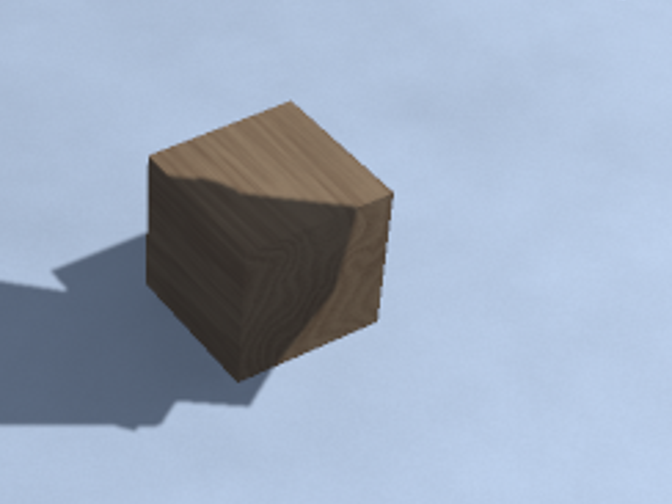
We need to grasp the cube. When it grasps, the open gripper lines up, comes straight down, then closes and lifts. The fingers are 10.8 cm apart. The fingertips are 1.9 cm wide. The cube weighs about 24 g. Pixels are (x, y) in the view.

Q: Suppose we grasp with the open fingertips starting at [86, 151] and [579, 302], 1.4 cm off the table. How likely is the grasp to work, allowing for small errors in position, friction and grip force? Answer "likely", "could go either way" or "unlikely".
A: could go either way
